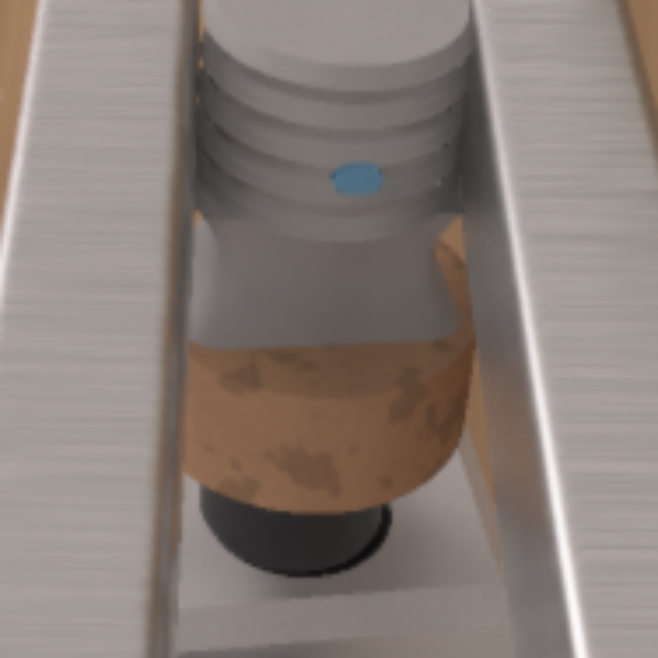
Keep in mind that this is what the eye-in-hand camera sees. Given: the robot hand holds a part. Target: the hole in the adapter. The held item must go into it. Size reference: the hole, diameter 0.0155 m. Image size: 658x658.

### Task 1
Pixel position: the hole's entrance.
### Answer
(299, 509)
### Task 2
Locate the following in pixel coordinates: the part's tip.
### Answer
(289, 509)
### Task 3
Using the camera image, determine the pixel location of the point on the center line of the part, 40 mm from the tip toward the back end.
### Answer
(331, 102)
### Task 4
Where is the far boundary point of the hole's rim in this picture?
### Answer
(303, 446)
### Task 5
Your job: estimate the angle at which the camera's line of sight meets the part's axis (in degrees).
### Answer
48°
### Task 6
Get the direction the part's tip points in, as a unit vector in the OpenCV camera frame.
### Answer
[-0.07, 0.88, 0.48]
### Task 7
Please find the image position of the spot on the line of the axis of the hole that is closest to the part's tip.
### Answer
(300, 497)
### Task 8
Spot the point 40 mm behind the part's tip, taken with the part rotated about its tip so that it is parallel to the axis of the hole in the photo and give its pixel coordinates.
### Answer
(317, 108)
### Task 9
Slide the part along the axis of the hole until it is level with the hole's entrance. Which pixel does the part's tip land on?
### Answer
(289, 520)
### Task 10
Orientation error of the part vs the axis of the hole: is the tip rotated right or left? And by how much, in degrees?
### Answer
left, 1°
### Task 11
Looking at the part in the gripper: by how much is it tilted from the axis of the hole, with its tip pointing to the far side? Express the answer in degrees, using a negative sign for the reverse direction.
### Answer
-1
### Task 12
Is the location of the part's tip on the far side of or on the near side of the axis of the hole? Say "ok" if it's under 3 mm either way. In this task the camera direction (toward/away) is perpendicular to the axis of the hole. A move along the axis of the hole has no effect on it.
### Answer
ok
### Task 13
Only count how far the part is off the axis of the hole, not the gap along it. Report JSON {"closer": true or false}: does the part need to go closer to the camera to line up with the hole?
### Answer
{"closer": false}
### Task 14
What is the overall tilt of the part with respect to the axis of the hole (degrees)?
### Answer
2°
